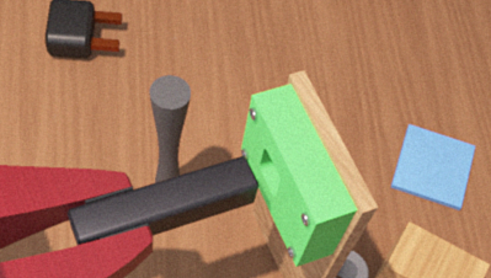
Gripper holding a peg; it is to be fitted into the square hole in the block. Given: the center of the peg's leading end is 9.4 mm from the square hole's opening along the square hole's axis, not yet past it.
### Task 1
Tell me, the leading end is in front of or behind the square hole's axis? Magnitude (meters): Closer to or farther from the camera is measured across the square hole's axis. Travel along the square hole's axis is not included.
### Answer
behind, 0.0001 m
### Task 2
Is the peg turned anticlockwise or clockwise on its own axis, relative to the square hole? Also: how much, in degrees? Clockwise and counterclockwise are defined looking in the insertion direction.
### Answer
0°
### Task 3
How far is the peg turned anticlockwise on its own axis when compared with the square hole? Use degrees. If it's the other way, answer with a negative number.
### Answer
0
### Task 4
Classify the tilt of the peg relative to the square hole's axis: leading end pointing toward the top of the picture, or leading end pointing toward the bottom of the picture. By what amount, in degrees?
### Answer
0°
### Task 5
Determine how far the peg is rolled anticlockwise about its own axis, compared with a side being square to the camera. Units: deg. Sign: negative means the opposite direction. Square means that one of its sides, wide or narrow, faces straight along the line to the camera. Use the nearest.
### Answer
27
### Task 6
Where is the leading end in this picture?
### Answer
[250, 179]
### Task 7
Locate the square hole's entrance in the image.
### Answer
[269, 172]
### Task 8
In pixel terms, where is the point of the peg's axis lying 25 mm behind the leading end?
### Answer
[197, 195]
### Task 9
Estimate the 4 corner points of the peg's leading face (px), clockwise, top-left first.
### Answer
[245, 156], [259, 184], [254, 201], [241, 174]
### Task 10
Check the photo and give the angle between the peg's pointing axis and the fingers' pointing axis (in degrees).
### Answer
0°
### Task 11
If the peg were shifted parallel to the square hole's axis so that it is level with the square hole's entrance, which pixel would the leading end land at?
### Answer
[269, 172]
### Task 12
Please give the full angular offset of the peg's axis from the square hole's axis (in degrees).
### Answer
0°
